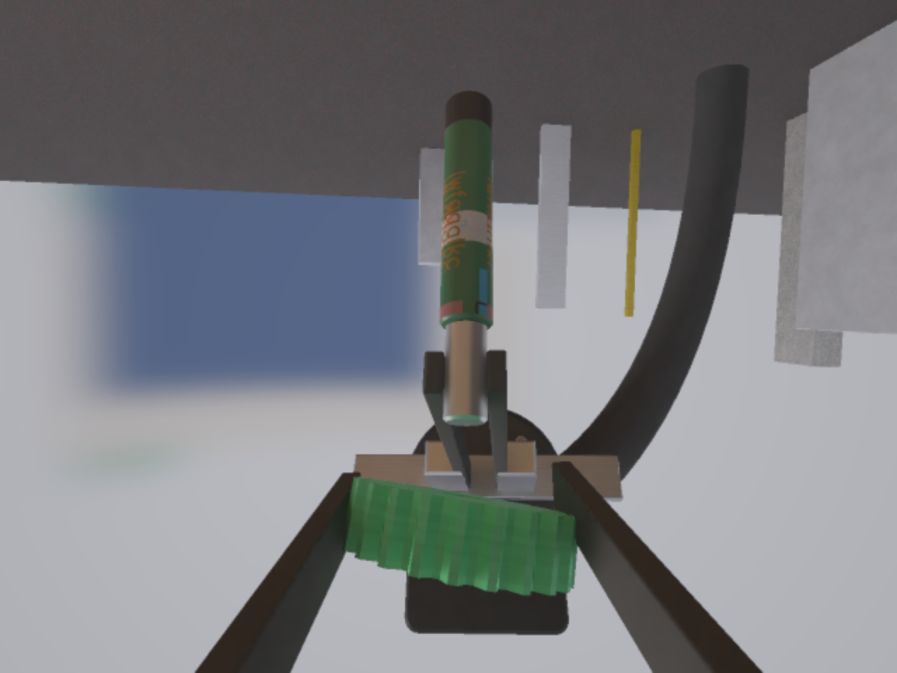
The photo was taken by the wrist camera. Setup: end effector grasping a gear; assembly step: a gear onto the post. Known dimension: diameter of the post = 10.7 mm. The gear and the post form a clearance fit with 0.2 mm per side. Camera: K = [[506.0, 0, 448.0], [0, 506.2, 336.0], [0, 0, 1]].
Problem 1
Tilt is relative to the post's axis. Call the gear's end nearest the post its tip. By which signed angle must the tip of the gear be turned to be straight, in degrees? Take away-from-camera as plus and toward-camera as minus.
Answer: +4°
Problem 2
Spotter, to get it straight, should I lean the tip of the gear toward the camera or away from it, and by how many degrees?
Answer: Away from the camera, 4°
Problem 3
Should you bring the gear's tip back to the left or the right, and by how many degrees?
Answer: The left, 8°
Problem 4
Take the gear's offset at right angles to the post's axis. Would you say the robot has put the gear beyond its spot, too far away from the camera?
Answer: No
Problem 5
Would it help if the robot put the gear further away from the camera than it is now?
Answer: Yes
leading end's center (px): [465, 496]
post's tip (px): [465, 422]
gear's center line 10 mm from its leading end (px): [458, 544]
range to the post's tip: 12.3 cm
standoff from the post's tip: 17.1 mm
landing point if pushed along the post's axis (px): [466, 419]
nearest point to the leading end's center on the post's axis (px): [464, 497]
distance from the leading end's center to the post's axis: 4.3 mm
